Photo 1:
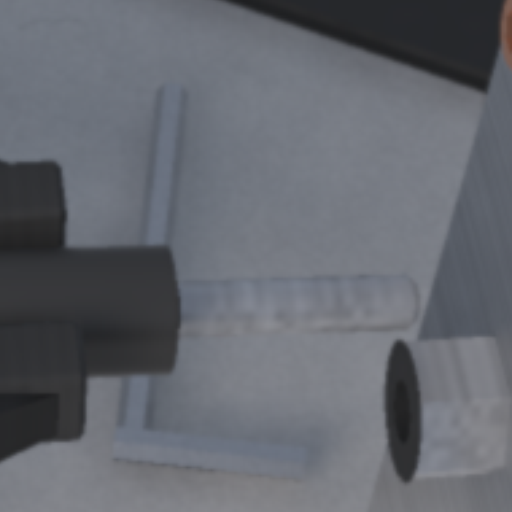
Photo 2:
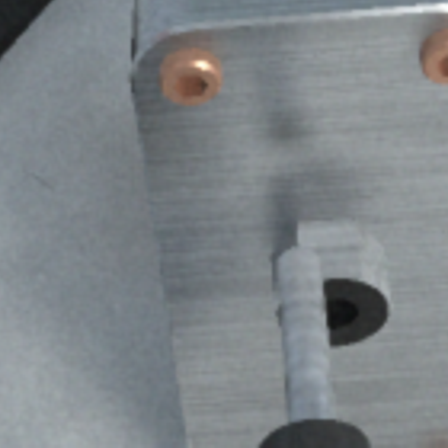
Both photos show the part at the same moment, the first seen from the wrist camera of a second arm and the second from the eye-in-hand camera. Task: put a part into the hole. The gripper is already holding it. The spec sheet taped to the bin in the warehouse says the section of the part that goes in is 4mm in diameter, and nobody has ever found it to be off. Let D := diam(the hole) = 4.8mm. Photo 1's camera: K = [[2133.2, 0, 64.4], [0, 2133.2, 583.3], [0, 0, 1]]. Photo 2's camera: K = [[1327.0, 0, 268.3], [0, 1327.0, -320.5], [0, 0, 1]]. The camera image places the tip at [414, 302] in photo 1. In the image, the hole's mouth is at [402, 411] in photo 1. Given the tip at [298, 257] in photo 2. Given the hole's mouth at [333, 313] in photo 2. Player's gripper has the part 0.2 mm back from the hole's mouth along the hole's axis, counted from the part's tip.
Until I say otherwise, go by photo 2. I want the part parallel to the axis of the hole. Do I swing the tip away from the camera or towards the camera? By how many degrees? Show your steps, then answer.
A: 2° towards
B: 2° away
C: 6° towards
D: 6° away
Tip at [298, 257]
10 mm back along its center line: [306, 359]
If it were straight, that would be at [306, 362]
The difference has a component of 3.0 px towards the camera
At about 6.9 px/mm, that's 3.0 / 6.9 = 0.4 mm
Its back end leans asin(0.4 / 10) = 2° that way, so its tip points away from the camera
Answer: A
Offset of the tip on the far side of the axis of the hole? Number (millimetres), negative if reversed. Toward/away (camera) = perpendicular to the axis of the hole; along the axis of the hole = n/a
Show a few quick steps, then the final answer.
Photo 2: tip at [298, 257], hole at [333, 313]
Photo 1: tip at [414, 302], hole at [402, 411]
Let g be the gap along the axis, d the offset away from photo 2's camera, and s the offset to the right in photo 2
s ≈ -2.8 mm
In photo 2 it looks -4.9 mm out along the axis: 0.84 g + 0.54 d + 0.01 s = -4.9
In photo 1 it looks -7.8 mm across the axis (down is positive): 0.6 d + 0.8 s = -7.8
Solving: g = 0.2 mm, d = -9.3 mm
Answer: -9.3
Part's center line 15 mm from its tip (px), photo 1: [208, 308]
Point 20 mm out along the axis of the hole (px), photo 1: [137, 428]
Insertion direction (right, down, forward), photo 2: [-0.05, -0.52, 0.85]
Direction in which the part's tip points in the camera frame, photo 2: [-0.05, -0.48, 0.87]
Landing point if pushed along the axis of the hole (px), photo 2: [298, 255]
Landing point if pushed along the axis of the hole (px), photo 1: [417, 301]
